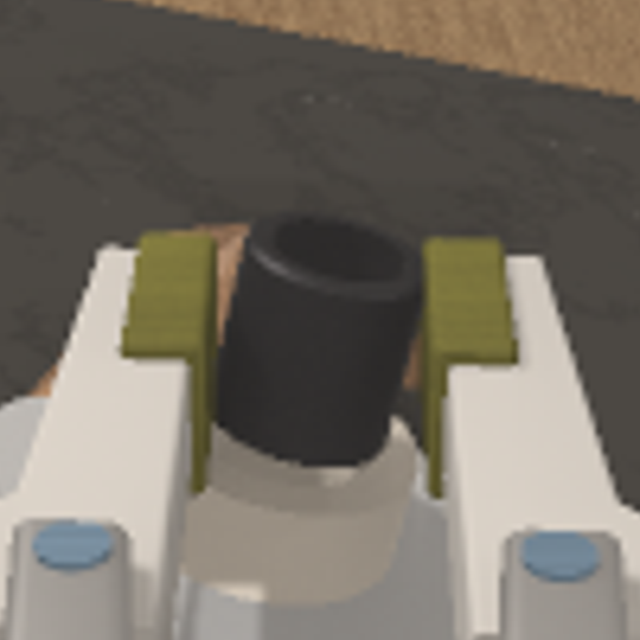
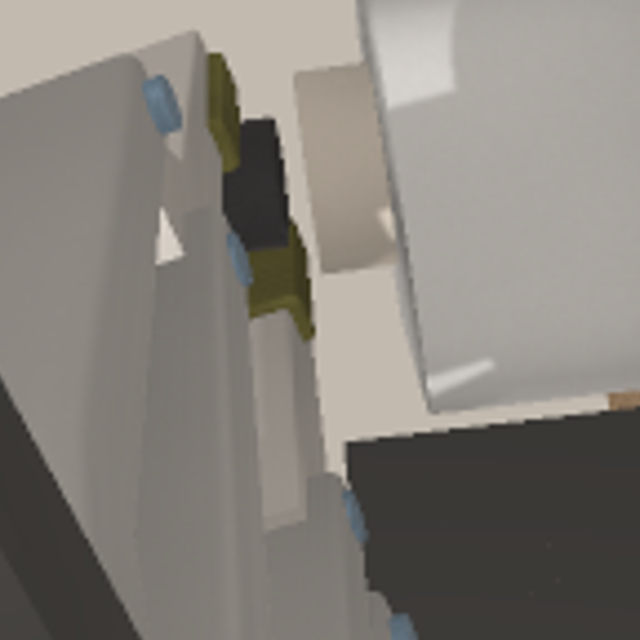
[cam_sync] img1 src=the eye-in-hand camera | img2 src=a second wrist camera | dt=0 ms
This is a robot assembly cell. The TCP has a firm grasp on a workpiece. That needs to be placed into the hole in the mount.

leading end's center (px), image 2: [280, 181]
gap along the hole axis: 3 mm
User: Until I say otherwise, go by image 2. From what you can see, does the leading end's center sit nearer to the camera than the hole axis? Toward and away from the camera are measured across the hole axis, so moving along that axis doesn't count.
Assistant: yes
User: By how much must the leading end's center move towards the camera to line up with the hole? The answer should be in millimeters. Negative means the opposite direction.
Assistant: -3
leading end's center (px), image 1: [297, 418]
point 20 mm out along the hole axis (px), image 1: [338, 206]
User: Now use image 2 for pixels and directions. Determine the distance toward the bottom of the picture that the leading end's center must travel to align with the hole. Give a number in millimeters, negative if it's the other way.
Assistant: -1
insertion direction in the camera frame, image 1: [-0.22, 0.89, 0.40]
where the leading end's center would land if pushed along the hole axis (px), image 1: [288, 450]
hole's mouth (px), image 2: [307, 173]
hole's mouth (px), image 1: [280, 430]
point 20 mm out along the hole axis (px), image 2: [128, 197]
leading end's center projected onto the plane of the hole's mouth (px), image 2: [307, 178]
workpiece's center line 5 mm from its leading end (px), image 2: [235, 187]
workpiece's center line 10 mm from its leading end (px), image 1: [326, 303]
